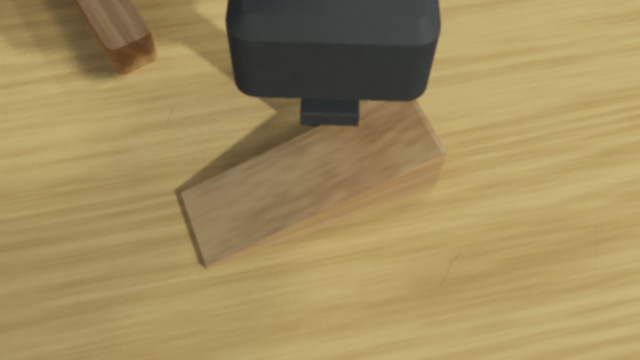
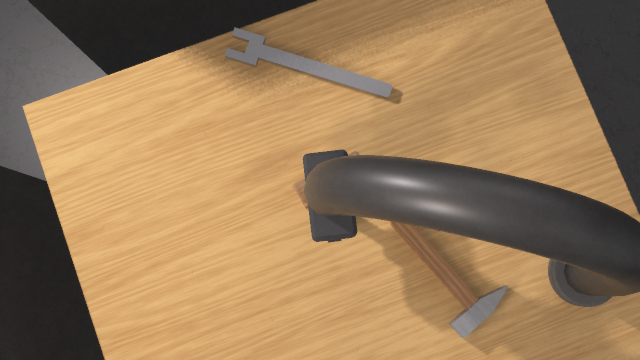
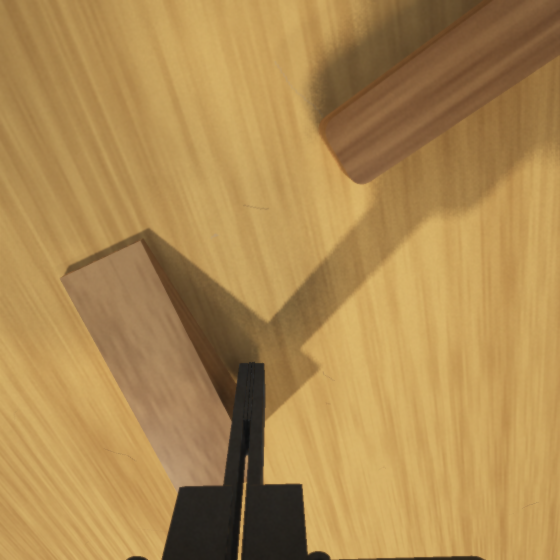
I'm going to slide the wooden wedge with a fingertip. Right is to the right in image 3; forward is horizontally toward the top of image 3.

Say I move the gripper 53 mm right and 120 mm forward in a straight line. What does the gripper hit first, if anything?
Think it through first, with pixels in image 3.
Path of the gripper's tip: (252, 378) to (434, 24)
Height above the table: 6 mm to 6 mm
After 77 mm, a finger hits the hammer at (353, 178).
Answer: The hammer
